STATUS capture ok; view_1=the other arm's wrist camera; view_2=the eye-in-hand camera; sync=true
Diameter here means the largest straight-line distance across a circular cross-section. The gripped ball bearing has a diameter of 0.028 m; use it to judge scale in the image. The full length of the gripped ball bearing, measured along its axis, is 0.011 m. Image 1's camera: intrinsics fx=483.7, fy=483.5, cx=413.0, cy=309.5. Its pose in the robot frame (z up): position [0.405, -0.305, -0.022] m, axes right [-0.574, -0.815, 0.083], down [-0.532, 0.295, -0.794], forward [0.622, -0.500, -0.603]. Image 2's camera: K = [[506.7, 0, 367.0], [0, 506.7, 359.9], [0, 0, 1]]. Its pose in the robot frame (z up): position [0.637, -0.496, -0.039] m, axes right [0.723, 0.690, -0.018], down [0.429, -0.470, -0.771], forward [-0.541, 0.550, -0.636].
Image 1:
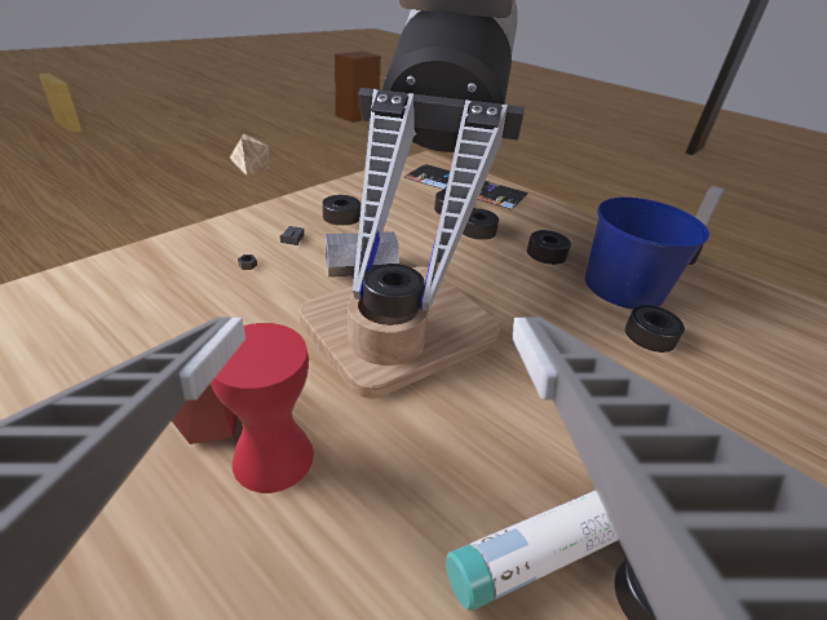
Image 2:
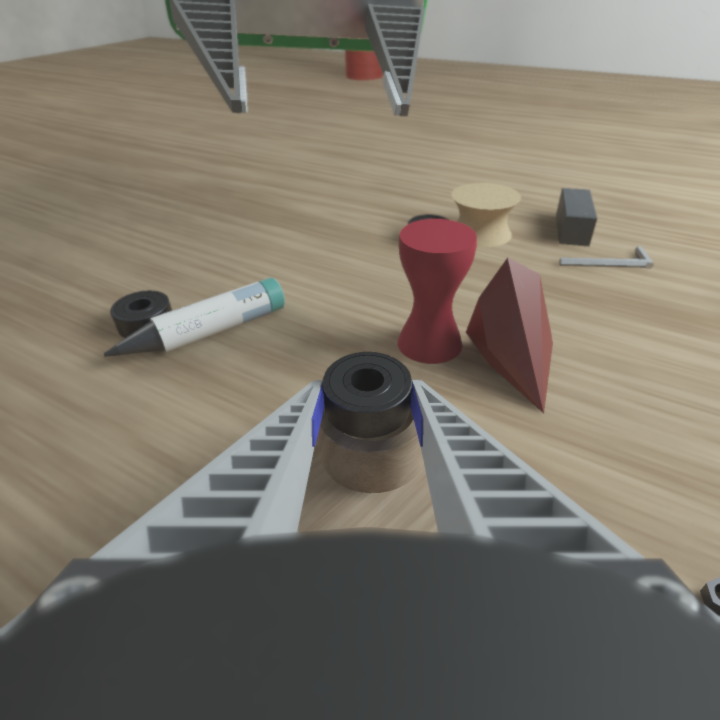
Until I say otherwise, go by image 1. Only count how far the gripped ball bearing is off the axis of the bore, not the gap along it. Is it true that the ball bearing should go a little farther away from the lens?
No

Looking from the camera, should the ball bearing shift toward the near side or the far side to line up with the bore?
Near side

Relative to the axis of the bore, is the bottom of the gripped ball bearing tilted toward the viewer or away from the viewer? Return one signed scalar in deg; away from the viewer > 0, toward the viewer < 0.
-1
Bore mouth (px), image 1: (388, 305)
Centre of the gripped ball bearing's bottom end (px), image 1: (392, 299)
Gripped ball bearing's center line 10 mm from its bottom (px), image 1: (393, 281)
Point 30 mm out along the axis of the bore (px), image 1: (392, 250)
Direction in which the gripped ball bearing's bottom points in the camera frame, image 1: [-0.08, 0.81, 0.59]
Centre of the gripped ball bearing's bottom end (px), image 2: (367, 405)
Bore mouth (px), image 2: (372, 408)
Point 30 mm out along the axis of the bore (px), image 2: (370, 335)
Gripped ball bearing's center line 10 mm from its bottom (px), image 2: (367, 382)
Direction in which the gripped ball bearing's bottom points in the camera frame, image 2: [0.01, 0.76, 0.65]
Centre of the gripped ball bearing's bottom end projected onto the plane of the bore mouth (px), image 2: (367, 411)
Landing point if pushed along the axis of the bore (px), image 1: (392, 304)

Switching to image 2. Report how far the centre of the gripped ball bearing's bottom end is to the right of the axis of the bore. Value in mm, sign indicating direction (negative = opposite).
-1.5
